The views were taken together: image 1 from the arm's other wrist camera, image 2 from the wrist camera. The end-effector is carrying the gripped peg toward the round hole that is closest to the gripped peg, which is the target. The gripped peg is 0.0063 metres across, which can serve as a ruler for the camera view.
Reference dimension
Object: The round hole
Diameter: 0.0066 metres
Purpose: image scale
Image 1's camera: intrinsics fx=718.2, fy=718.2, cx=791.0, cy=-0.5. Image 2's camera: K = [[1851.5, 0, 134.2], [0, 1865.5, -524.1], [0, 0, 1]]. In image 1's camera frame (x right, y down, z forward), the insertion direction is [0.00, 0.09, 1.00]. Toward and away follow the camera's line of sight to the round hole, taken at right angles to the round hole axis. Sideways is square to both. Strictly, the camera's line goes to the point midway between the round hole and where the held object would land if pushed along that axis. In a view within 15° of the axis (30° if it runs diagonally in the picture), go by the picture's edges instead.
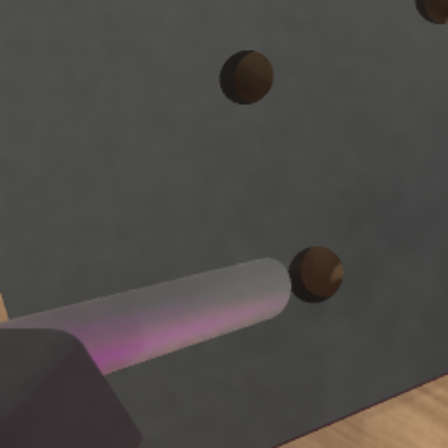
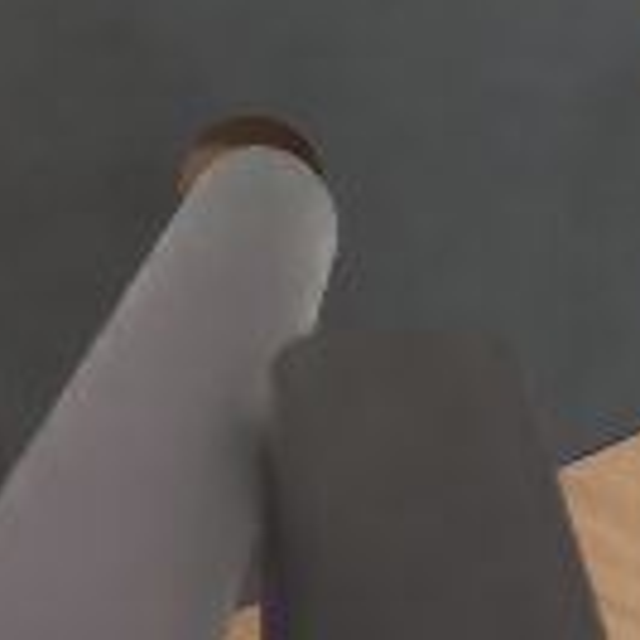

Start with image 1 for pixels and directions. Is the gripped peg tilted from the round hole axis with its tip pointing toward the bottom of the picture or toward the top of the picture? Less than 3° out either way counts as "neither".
down

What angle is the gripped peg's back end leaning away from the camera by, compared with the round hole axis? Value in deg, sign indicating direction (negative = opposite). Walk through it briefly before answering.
If it were straight, the gripped peg would be seen about 37° from end-on
It's seen about 46° from end-on
Its back end leans 46 - 37 = 9° further from the camera, so its tip points nearer to the camera
Final answer: +9
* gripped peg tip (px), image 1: (271, 286)
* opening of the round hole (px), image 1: (315, 274)
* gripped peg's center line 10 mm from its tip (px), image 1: (177, 314)
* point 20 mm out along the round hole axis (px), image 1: (168, 339)
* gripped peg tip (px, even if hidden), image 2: (263, 221)
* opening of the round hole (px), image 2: (252, 189)
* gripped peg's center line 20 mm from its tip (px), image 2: (189, 386)
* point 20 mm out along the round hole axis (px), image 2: (288, 357)
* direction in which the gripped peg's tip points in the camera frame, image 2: [0.18, 0.13, 0.97]
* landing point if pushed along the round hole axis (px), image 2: (252, 172)
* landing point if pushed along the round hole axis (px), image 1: (315, 268)
